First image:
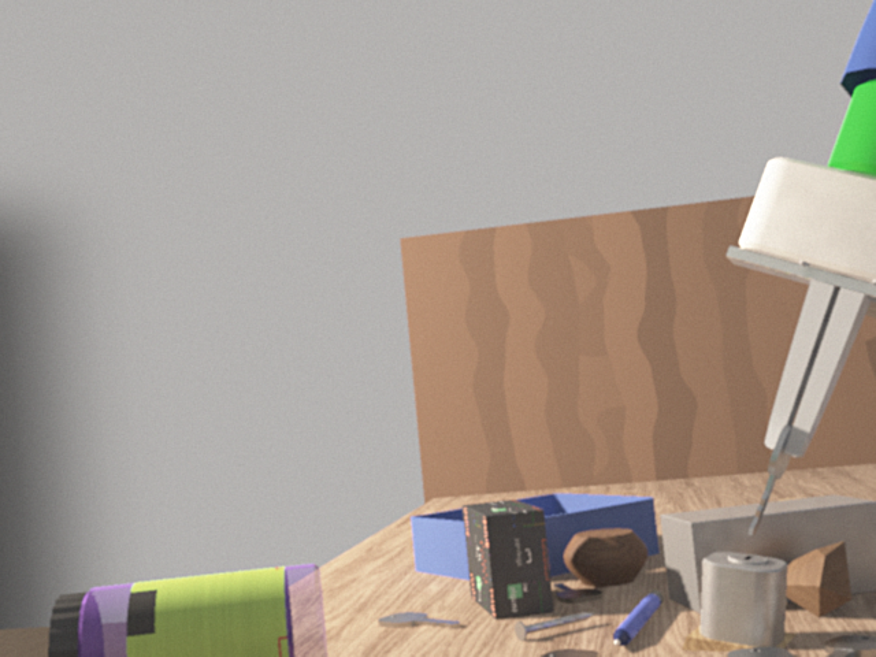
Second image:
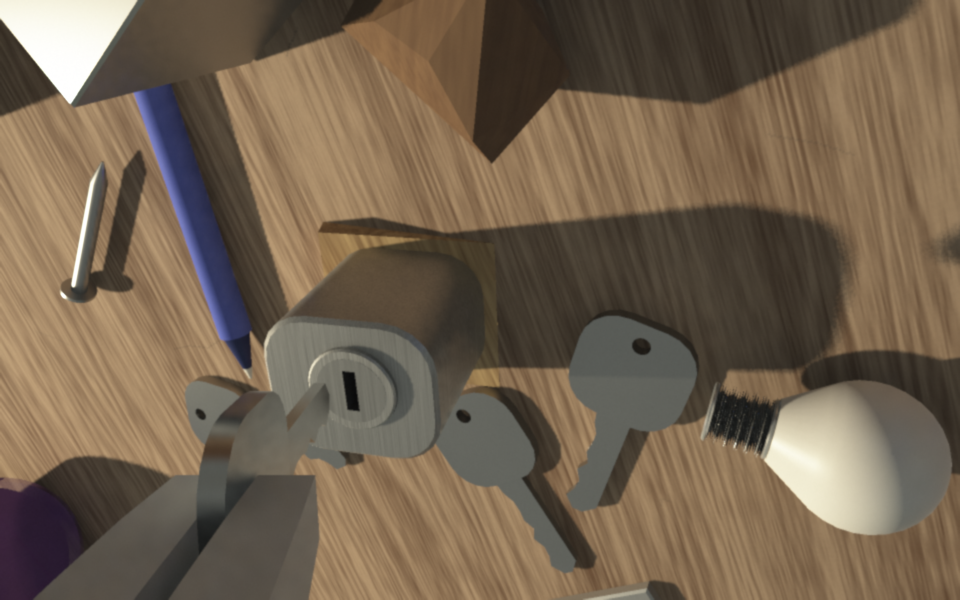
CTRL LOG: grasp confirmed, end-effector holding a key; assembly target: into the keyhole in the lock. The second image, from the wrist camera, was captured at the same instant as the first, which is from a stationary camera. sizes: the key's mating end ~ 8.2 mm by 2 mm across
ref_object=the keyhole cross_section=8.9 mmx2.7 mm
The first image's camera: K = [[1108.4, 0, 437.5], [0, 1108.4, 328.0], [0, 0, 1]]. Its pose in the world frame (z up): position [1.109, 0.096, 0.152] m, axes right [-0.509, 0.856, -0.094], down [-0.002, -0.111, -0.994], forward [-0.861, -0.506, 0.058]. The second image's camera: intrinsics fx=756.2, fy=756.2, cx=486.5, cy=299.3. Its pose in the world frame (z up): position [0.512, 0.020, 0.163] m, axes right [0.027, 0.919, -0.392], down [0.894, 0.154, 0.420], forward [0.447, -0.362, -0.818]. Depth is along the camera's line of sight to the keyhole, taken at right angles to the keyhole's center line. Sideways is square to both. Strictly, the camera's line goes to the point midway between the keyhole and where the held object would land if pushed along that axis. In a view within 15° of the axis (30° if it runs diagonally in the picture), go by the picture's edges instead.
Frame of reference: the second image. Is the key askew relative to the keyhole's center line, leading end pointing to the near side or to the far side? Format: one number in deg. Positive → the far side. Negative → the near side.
22
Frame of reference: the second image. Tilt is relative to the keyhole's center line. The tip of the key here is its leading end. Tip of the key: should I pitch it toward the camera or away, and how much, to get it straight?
Toward, 22°
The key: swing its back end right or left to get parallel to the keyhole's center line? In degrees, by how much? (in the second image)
Left, 1 degree
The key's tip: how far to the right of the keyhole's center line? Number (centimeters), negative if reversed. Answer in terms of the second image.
-0.29
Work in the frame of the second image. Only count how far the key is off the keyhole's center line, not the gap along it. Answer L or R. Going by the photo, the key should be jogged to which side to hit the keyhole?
R
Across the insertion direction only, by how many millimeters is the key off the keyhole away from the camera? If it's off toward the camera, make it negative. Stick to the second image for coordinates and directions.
-3.2 mm
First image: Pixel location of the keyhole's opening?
(748, 557)
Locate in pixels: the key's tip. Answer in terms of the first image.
(750, 535)
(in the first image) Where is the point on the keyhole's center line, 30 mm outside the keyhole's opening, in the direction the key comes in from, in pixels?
(750, 493)
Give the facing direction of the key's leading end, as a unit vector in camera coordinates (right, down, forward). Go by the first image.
[-0.39, 0.91, -0.11]
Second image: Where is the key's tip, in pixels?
(323, 400)
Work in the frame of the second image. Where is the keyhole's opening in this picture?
(351, 391)
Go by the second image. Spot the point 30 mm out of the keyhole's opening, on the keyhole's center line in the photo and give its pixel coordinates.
(273, 494)
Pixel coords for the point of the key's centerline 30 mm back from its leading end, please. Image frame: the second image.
(277, 465)
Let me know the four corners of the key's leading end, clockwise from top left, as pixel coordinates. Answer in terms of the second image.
(318, 393), (329, 393), (329, 407), (318, 407)
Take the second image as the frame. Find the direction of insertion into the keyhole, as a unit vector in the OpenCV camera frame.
[0.25, -0.44, 0.86]
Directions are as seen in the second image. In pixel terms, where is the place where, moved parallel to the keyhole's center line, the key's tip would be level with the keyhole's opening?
(346, 371)
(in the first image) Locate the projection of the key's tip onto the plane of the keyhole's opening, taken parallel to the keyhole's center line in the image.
(749, 556)
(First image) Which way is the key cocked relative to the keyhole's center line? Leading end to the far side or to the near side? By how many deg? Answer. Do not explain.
Near side, 13 degrees
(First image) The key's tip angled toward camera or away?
toward
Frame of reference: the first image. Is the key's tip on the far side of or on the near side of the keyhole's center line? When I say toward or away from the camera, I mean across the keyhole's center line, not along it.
Far side
